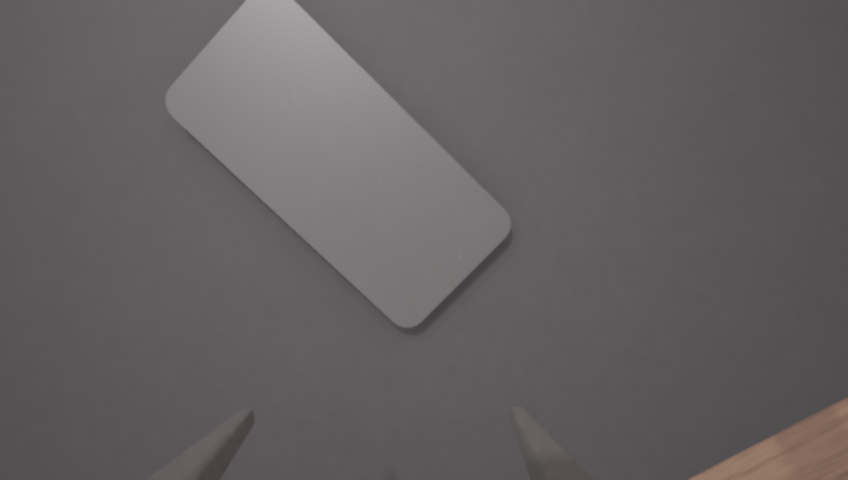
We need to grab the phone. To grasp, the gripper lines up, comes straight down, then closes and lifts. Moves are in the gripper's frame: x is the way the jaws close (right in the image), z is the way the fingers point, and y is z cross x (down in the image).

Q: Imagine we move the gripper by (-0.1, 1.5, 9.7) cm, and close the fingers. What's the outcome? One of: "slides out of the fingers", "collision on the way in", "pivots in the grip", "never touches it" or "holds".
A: never touches it

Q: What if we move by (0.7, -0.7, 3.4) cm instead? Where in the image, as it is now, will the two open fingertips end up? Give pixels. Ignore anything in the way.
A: (311, 342) and (512, 340)
